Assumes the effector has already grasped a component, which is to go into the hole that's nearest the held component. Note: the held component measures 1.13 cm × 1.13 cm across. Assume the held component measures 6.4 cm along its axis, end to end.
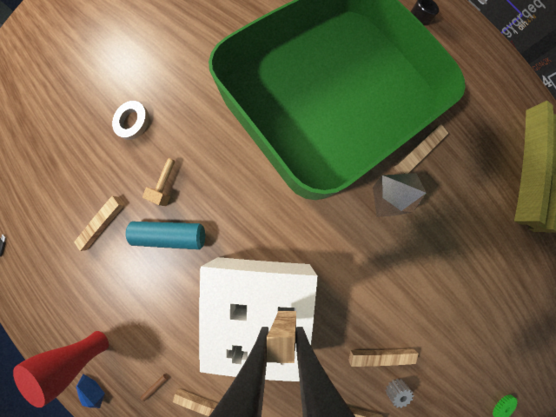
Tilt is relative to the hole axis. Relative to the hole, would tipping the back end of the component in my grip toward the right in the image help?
Yes

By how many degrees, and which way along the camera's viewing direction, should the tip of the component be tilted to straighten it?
8.1° toward the camera

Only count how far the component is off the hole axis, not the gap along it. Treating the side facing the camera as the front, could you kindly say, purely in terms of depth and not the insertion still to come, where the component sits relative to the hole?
In front of it

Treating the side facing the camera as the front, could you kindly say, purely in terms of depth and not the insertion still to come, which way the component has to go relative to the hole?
Toward the back

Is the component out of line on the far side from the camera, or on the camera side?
On the camera side, 1.8 mm.
